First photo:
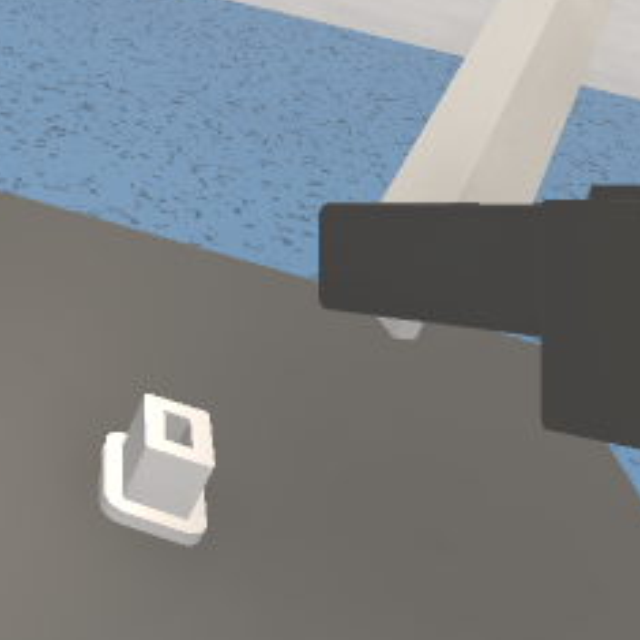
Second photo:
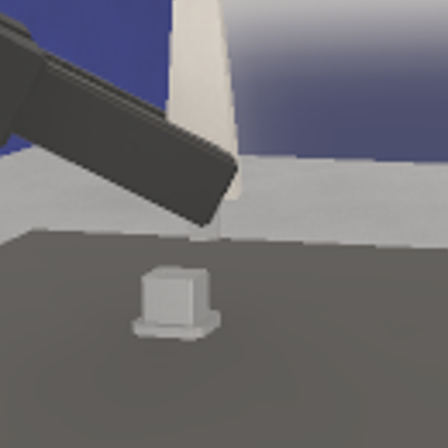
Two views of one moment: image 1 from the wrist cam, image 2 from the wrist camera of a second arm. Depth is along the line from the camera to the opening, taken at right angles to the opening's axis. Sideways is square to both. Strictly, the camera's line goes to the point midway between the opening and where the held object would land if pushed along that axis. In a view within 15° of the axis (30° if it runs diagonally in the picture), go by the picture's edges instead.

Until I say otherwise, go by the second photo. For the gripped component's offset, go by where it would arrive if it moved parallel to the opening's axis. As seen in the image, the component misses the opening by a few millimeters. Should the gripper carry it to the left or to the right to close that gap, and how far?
To the left, 5.2 mm

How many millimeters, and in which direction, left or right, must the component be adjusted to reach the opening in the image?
5.2 mm, left

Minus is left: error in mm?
5.2 mm

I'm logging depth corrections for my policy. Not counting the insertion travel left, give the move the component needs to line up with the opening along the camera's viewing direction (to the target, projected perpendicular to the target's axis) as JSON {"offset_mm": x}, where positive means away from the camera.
{"offset_mm": 25.7}

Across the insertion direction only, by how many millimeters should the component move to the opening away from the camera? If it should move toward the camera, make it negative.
+25.7 mm

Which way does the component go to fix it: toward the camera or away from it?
Away from the camera, 25.7 mm.

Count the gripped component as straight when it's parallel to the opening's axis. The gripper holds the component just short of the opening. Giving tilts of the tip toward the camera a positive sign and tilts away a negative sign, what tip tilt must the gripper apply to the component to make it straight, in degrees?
-2°

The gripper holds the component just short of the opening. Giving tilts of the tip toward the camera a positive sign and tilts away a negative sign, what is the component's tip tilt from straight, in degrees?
+2°

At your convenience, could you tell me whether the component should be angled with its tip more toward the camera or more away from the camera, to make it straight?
Away
